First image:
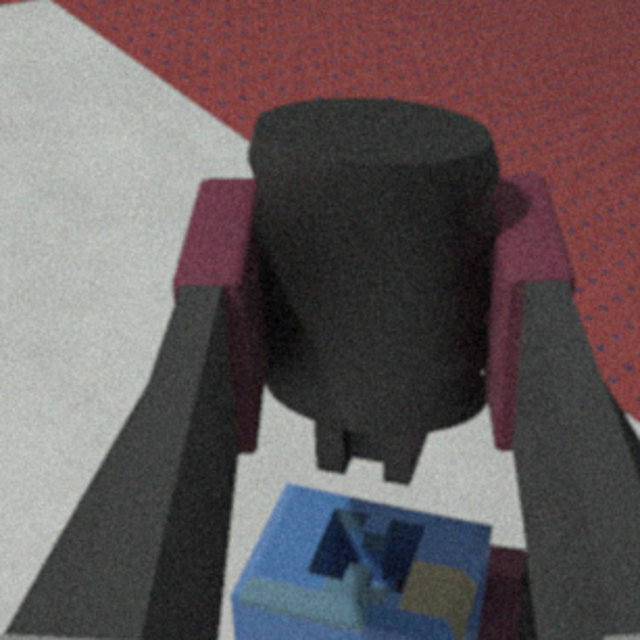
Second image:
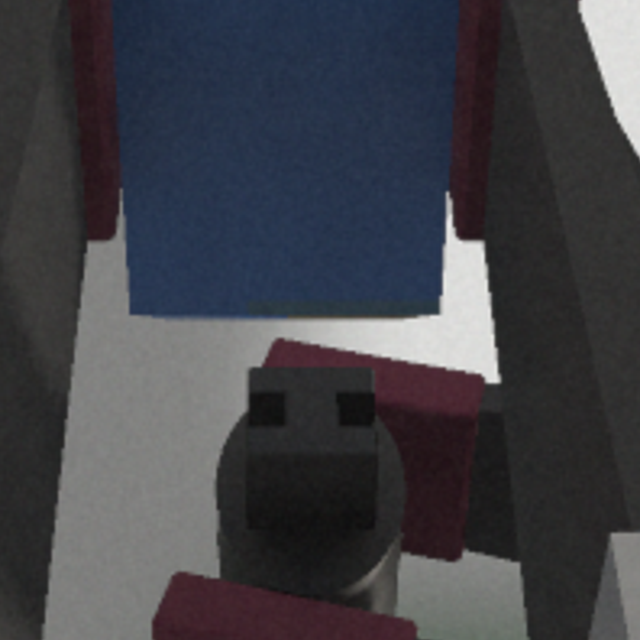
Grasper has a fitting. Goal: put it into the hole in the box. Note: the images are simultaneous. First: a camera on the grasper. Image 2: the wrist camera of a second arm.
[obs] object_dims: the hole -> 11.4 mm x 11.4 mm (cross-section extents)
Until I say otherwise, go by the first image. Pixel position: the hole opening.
[367, 549]

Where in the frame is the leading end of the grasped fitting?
[375, 449]

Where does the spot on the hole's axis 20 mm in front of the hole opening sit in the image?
[372, 418]

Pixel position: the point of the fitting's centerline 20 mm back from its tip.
[373, 289]

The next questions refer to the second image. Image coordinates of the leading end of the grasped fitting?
[311, 409]

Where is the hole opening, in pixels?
[286, 219]

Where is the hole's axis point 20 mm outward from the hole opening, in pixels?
[286, 424]

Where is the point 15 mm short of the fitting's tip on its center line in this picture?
[309, 535]

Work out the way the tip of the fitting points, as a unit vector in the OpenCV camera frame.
[0.00, -0.89, -0.46]

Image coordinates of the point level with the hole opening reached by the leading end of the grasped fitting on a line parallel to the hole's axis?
[313, 227]

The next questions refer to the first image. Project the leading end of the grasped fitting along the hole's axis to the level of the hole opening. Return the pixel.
[370, 562]

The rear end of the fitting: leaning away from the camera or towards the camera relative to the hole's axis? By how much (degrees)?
1° away

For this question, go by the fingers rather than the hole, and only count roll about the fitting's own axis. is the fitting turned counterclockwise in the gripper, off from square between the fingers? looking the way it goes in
no

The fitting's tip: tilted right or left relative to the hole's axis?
Right

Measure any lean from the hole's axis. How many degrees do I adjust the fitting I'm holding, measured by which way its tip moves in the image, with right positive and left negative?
-2°

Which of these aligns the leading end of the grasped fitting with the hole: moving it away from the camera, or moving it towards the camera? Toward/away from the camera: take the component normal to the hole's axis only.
Away
